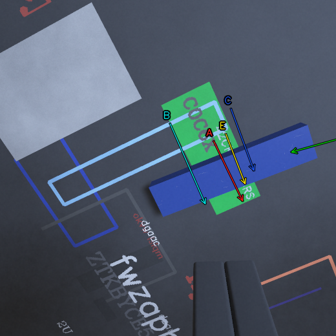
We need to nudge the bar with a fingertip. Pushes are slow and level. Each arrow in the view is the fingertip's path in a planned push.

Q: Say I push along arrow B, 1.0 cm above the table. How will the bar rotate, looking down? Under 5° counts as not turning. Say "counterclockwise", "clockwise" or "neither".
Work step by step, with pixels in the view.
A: The push goes from (169, 123) to (205, 203).
In the view, it goes mostly down.
The center of mass is at (231, 170).
The push's line passes left of the center of mass.
Pushing down, left of the center of mass, turns it counterclockwise.
Answer: counterclockwise
